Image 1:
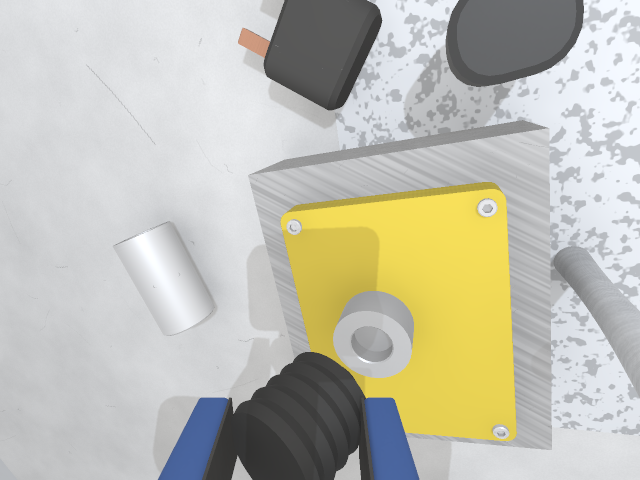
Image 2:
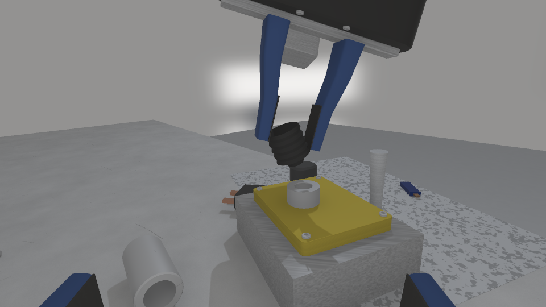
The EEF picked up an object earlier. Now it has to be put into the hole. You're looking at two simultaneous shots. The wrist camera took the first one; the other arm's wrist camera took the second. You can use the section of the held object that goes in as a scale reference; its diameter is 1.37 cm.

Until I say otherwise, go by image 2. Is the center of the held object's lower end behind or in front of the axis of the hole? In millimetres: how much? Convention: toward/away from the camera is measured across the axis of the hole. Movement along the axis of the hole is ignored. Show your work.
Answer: Image 2: tip at (295, 162), hole at (303, 185)
Image 1: tip at (340, 383), hole at (371, 345)
Let g be the gap along the axis, d the offset away from image 2's camera, and s the offset to the right in image 2
s ≈ -5.7 mm
In image 2 it looks 18.1 mm out along the axis: 0.93 g + 0.38 d + 0.01 s = 18.1
In image 1 it looks 12.9 mm out along the axis: 0.62 g - 0.78 d + 0.1 s = 12.9
Solving: g = 20.1 mm, d = -1.3 mm
Answer: 1.3 mm in front
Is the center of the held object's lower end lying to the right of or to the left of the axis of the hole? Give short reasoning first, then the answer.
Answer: Tip at (295, 162), hole at (303, 185)
Gap along the axis ≈ 20.1 mm
Pushed straight in, it lands at (296, 186)
Its miss has a component of 7.0 px to the left
Scale that way ≈ 1.23 px/mm
Offset = 7.0 / 1.23 = 5.7 mm
Answer: Left
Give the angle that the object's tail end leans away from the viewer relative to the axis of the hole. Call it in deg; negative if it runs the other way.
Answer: -8
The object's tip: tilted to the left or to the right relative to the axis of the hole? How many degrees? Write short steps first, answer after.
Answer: Tip at (295, 162)
30 mm back along its center line: (281, 129)
If it were straight, that would be at (295, 125)
The difference has a component of 13.3 px to the left
At about 1.31 px/mm, that's 13.3 / 1.31 = 10.2 mm
Its tail end leans asin(10.2 / 30) = 20° that way, so its tip points to the right
Answer: 20° right
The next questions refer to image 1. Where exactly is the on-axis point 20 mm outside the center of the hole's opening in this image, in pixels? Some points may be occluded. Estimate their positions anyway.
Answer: (360, 388)
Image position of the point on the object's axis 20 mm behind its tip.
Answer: (295, 431)
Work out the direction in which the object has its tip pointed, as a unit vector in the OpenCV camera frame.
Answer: [0.60, -0.30, 0.74]
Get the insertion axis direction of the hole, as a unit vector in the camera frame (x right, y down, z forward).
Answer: [0.27, -0.34, 0.90]
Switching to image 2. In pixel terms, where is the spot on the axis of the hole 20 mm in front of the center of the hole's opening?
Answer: (303, 162)
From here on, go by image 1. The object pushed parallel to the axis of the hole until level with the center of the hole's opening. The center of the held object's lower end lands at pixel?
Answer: (354, 341)
